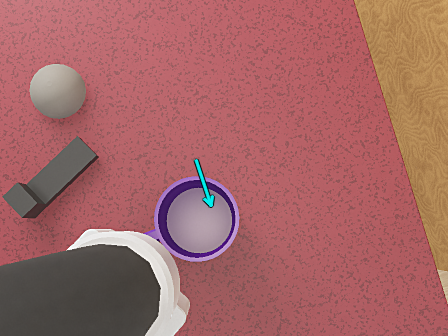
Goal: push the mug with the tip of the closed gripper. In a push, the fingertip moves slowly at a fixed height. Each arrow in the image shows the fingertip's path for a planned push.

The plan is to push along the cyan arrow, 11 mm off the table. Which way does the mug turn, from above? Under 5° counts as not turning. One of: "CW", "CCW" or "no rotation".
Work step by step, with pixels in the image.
The push goes from (196, 160) to (211, 205).
In the image, it goes mostly down.
The center of mass is at (192, 221).
The push's line passes right of the center of mass.
Pushing down, right of the center of mass, turns it clockwise.
Answer: CW
